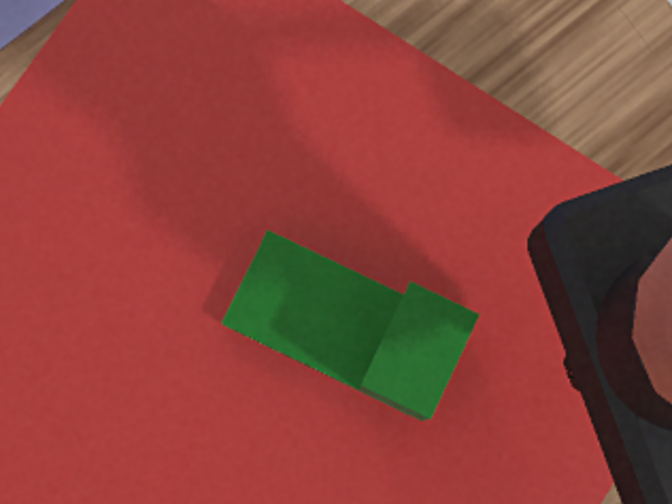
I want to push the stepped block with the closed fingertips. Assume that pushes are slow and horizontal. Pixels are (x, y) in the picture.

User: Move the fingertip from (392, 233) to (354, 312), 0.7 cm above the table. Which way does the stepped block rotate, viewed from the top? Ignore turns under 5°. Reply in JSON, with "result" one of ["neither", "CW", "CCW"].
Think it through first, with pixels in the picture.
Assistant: In the picture, it goes mostly down.
The center of mass is at (382, 340).
The push's line passes left of the center of mass.
Pushing down, left of the center of mass, turns it counterclockwise.
Answer: {"result": "CCW"}
